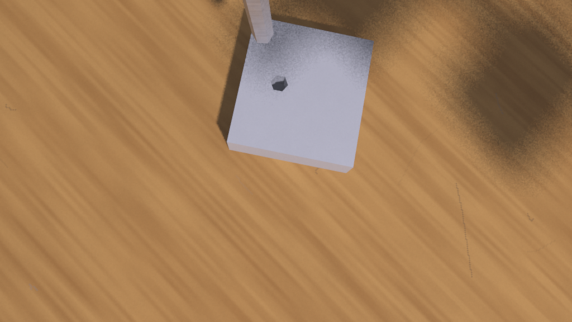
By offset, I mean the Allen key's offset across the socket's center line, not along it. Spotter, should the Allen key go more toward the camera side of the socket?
Yes

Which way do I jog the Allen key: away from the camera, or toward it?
toward

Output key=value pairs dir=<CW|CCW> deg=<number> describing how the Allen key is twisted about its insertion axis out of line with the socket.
dir=CCW deg=10

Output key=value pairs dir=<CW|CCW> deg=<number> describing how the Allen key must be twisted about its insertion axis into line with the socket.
dir=CW deg=10

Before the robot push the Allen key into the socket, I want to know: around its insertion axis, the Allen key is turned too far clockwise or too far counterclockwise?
Too far counterclockwise

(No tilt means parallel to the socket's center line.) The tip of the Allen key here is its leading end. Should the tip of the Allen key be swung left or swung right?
It should be swung left.

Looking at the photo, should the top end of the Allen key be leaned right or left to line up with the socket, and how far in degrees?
Right, 4°

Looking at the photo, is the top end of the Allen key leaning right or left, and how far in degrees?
Left, 4°

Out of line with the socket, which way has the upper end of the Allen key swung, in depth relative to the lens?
Toward the lens

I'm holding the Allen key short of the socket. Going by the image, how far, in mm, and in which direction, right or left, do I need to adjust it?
6.5 mm, right

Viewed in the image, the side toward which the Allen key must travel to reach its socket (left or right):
Right

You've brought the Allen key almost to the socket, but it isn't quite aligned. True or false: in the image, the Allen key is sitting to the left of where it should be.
True
